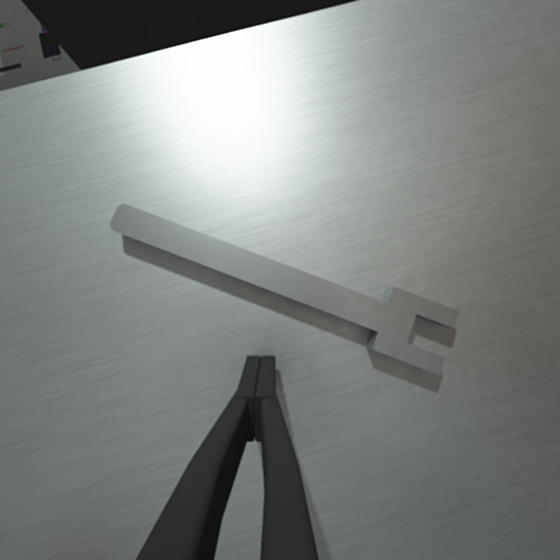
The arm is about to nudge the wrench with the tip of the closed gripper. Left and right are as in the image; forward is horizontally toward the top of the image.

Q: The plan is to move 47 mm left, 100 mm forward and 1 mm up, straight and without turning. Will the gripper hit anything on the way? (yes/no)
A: yes

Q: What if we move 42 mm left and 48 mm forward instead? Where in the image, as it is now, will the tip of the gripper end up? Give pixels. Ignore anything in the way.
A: (191, 290)

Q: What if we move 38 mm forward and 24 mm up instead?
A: (258, 308)
